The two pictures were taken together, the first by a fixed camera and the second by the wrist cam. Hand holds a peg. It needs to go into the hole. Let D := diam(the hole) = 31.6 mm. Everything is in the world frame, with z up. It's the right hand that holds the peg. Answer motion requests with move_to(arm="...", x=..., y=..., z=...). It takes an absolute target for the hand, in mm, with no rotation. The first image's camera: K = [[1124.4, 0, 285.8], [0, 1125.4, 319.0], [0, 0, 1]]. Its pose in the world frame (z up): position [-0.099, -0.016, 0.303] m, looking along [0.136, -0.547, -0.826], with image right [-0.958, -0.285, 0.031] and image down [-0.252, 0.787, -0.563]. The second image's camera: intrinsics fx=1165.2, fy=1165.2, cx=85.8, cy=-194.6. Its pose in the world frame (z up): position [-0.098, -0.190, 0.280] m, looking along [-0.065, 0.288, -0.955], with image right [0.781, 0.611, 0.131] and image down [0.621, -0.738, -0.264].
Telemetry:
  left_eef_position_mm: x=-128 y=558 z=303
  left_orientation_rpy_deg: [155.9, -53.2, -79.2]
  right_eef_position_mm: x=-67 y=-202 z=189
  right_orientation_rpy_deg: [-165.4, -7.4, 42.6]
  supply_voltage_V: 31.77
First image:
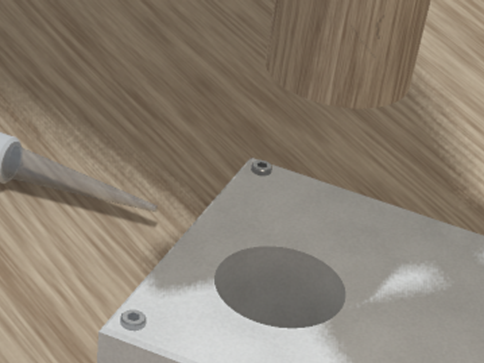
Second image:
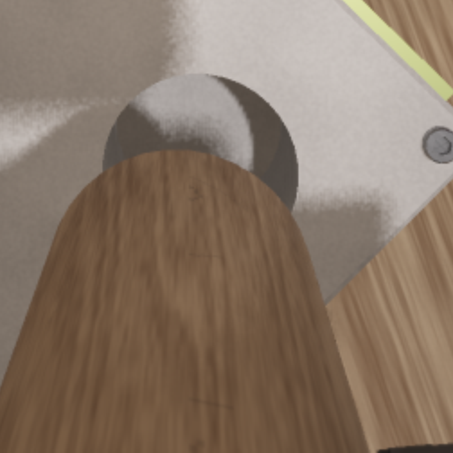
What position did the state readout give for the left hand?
x=-128 y=558 z=303

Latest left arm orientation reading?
[155.9, -53.2, -79.2]

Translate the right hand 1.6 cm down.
move_to(arm="right", x=-67, y=-202, z=173)
